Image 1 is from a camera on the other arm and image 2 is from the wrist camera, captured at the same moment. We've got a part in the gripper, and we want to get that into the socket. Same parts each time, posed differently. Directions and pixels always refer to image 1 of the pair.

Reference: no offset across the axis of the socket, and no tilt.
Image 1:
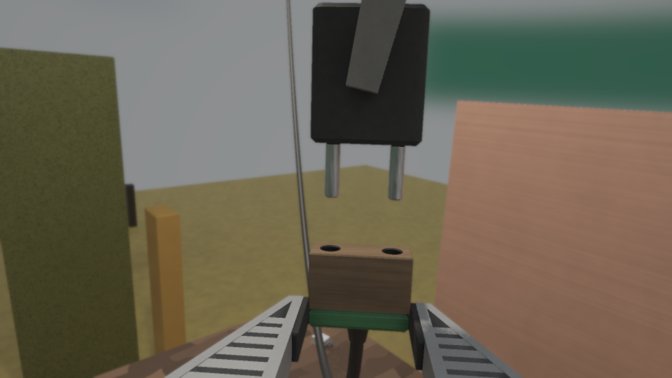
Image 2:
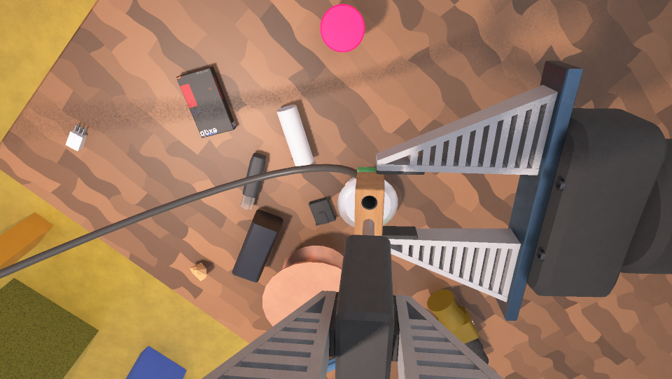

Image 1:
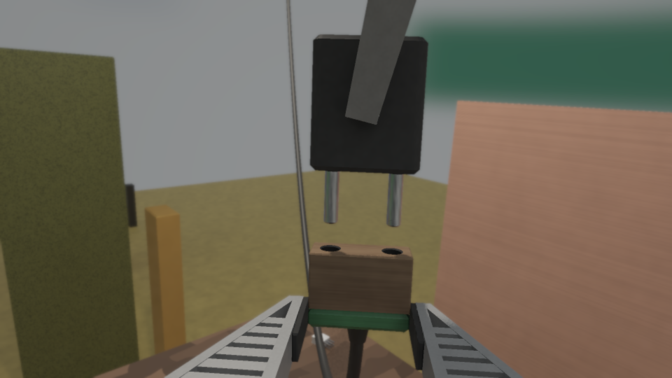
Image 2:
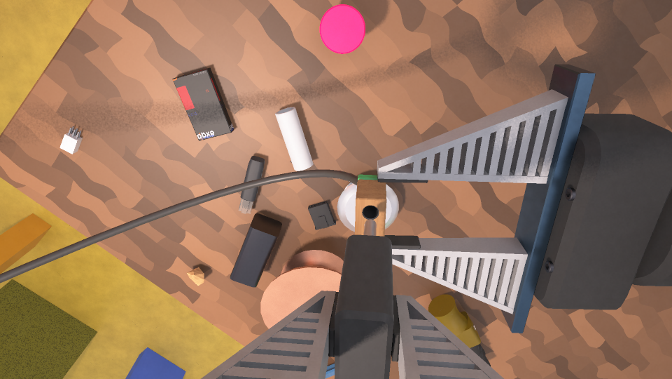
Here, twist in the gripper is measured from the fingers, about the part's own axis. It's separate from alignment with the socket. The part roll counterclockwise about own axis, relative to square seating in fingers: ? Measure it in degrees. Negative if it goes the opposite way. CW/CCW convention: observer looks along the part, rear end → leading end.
0
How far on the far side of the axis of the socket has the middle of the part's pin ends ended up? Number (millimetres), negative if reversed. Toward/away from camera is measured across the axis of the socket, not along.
-0.1
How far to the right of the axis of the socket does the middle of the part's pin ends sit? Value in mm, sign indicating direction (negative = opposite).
-0.1
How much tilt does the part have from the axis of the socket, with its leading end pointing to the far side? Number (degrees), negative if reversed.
-1
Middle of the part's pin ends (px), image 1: (361, 224)
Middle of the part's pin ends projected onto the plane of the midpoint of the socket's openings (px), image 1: (360, 249)

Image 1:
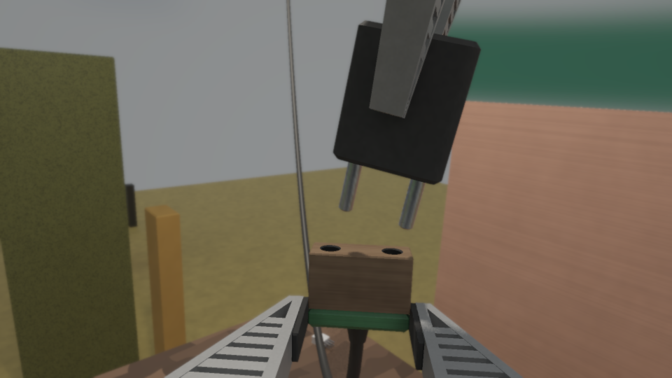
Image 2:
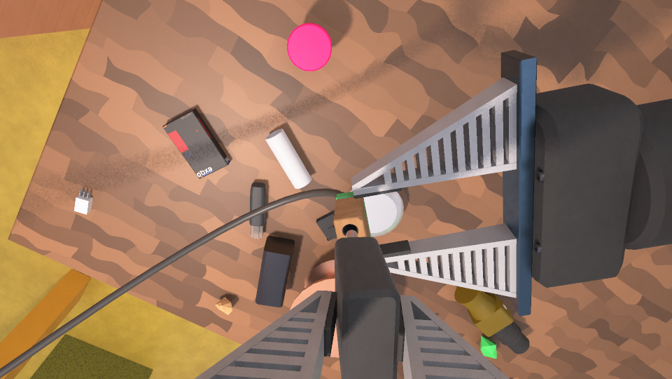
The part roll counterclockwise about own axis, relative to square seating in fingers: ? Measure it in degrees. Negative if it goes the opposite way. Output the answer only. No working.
1
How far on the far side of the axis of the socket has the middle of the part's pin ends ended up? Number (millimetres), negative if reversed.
0.5
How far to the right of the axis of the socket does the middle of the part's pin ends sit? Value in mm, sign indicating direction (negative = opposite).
3.7
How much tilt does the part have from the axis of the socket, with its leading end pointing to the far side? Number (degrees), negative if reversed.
9
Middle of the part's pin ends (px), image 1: (374, 218)
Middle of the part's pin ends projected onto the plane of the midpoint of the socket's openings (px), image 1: (373, 249)

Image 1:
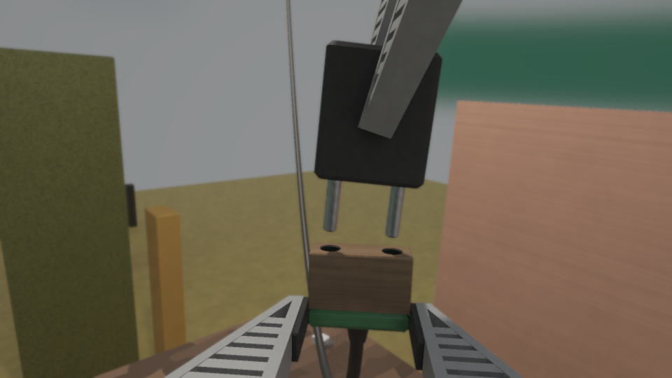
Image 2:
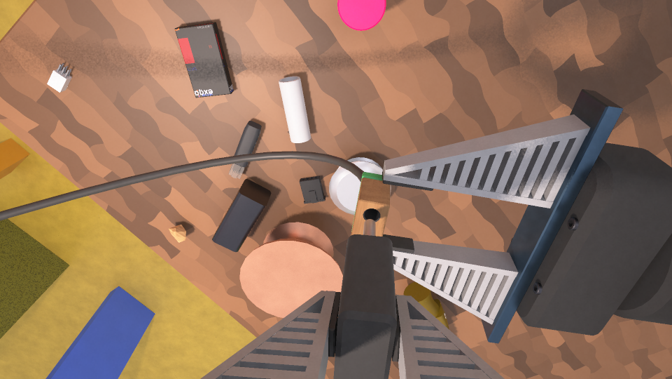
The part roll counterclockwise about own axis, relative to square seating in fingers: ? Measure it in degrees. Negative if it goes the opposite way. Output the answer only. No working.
-3
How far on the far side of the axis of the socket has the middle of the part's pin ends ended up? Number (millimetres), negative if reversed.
-0.5
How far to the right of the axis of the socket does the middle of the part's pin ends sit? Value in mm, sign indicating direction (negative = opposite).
-0.4
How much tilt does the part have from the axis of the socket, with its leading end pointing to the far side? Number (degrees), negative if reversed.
1
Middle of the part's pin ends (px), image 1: (360, 233)
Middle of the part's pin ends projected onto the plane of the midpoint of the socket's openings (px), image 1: (359, 250)
